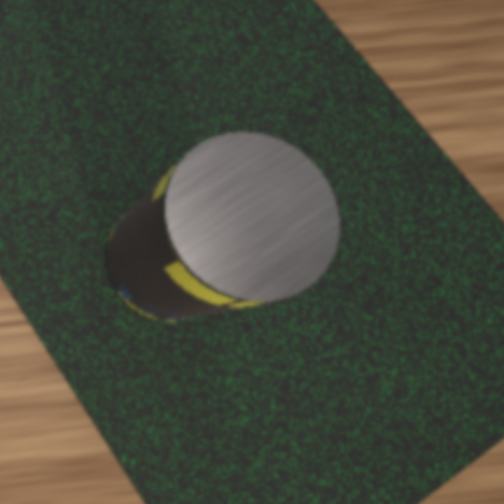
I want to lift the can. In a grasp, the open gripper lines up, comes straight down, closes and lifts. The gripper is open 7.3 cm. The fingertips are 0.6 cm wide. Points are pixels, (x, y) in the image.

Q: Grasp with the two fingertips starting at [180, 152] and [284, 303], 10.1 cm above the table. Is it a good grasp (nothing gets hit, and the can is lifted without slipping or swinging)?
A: Yes
